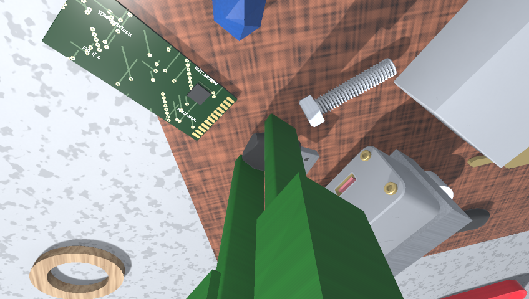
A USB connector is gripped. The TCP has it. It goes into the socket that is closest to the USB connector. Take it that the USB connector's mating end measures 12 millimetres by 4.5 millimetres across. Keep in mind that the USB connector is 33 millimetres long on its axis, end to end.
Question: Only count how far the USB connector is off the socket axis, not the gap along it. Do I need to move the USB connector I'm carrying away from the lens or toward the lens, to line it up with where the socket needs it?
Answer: I need to move it toward the lens.
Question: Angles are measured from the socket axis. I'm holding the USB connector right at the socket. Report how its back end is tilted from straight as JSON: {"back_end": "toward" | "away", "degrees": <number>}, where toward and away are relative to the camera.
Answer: {"back_end": "toward", "degrees": 3}
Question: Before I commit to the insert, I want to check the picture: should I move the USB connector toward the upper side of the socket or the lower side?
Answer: Move it toward the lower side in the picture.
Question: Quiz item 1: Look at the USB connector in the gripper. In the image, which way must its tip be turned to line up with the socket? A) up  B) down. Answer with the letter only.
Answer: B
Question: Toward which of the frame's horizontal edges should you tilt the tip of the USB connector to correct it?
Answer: Toward the bottom edge
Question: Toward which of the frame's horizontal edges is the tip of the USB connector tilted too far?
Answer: Toward the top edge
